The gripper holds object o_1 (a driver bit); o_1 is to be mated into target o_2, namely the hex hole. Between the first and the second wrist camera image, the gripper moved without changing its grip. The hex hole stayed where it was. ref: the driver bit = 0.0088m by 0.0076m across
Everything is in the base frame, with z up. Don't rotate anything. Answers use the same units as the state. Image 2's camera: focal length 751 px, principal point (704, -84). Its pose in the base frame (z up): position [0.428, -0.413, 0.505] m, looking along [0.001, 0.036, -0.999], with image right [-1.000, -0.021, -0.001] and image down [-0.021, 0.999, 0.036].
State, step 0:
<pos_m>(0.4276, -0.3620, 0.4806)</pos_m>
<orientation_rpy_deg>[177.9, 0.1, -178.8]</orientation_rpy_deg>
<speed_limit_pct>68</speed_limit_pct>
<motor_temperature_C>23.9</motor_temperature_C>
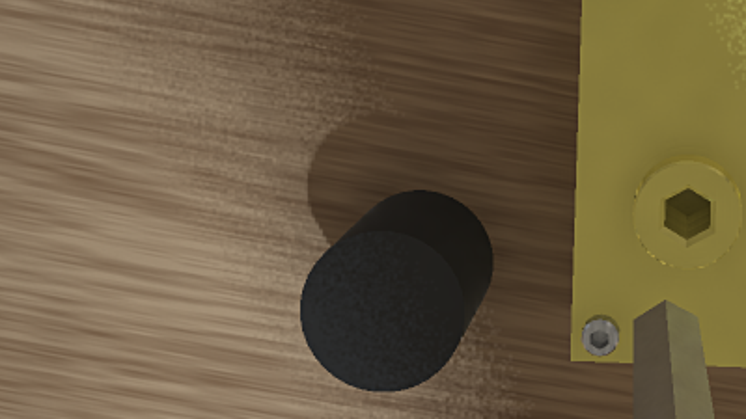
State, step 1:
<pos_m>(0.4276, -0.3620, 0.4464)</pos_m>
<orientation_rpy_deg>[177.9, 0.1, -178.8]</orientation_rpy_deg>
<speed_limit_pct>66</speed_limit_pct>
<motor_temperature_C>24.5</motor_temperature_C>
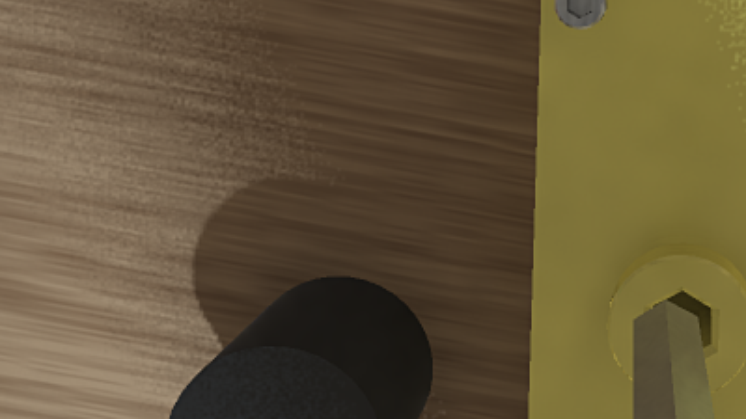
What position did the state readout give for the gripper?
(0.4276, -0.3620, 0.4464)
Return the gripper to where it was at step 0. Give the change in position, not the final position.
(0.0000, 0.0000, 0.0342)
